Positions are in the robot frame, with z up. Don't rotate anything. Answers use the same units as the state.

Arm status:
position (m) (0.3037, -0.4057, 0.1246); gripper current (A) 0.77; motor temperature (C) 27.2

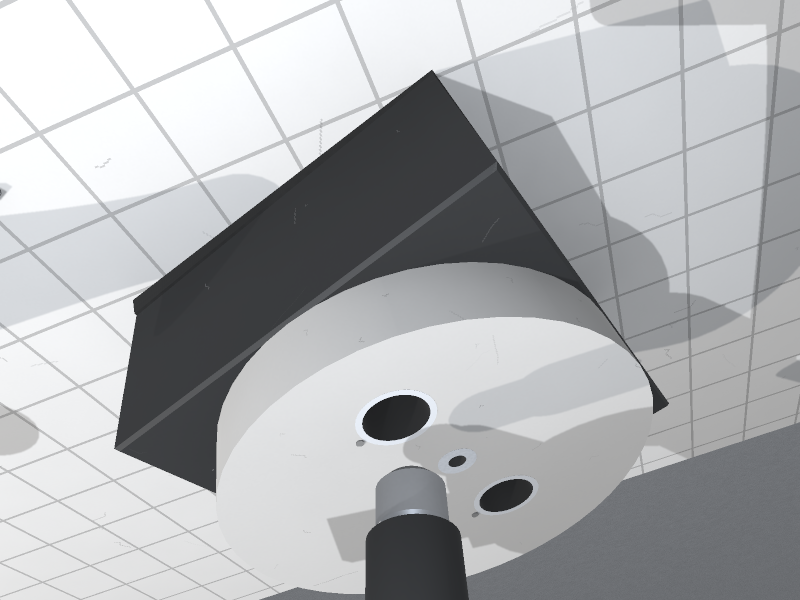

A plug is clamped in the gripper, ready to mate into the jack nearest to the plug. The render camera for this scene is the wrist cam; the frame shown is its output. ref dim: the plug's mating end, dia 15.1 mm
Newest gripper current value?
0.77 A
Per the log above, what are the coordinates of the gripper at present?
(0.3037, -0.4057, 0.1246)
